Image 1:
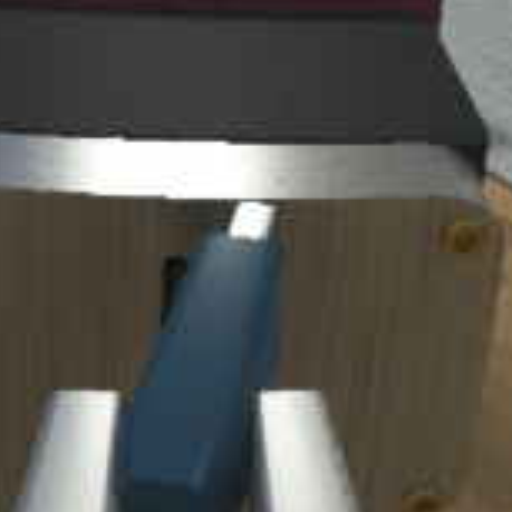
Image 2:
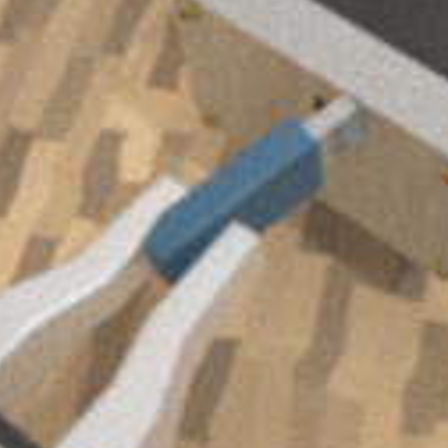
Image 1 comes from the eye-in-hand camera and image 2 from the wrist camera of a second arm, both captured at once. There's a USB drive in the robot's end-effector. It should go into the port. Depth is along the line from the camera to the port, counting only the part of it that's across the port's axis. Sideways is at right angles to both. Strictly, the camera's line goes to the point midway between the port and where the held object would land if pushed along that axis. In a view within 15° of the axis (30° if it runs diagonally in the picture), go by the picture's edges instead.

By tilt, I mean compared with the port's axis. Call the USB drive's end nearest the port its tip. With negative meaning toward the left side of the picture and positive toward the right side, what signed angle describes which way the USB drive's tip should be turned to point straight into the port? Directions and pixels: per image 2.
-10.7°
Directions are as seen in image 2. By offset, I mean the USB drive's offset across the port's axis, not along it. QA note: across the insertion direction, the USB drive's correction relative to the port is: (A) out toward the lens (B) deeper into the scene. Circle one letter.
B
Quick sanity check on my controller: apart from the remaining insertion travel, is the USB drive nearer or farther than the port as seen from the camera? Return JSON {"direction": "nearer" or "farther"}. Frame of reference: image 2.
{"direction": "nearer"}
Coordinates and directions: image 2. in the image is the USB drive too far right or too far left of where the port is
too far right
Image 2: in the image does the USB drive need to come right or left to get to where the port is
left
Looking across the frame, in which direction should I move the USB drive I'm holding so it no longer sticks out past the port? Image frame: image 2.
To the left.
